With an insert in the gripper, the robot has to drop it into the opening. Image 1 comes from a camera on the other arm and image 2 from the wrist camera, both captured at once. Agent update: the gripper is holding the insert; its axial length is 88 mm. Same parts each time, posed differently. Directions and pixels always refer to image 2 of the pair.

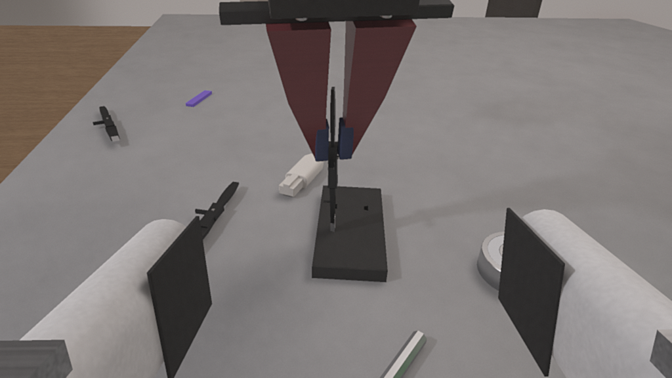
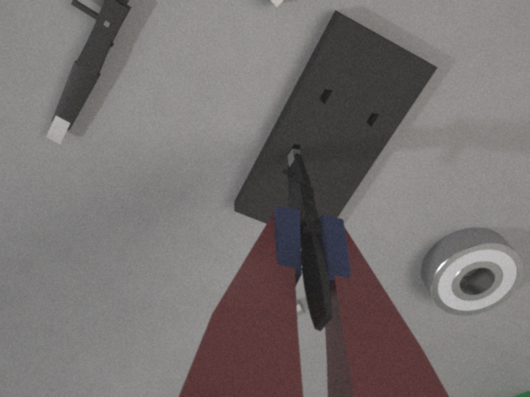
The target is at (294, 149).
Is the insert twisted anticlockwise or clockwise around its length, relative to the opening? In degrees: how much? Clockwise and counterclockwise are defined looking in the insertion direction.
3° clockwise

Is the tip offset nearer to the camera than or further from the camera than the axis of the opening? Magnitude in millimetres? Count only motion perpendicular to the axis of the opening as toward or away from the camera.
1.2 mm further

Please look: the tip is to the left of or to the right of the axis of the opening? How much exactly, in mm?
1.2 mm left

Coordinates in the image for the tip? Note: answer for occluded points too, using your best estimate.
(292, 153)

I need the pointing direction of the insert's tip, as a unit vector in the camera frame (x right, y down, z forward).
[-0.02, -0.49, 0.87]

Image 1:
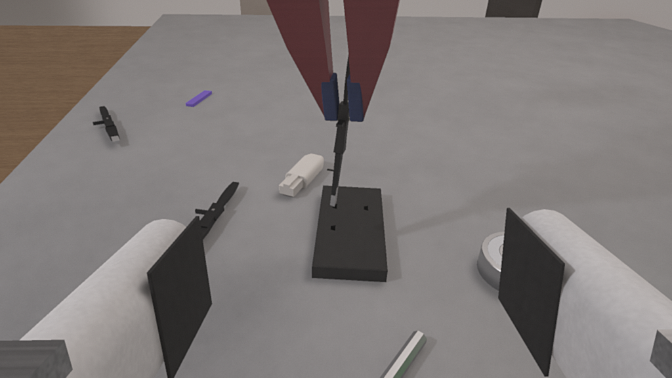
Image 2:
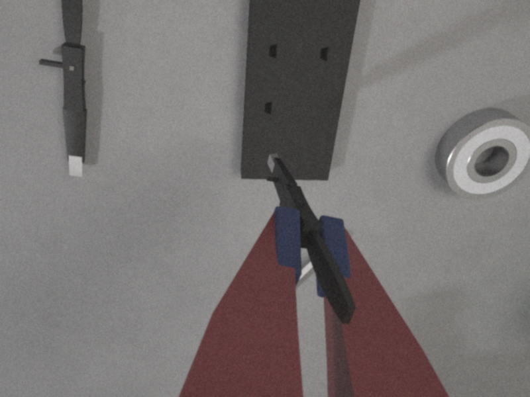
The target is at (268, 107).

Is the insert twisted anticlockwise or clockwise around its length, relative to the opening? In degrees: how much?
10° clockwise

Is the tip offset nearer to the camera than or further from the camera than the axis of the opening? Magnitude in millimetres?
10.5 mm further

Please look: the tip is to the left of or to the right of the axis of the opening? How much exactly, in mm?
3.5 mm left

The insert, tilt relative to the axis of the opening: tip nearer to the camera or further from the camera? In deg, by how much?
5° further

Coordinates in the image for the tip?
(271, 158)

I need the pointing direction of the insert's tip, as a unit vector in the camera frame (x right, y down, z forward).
[-0.17, -0.45, 0.88]
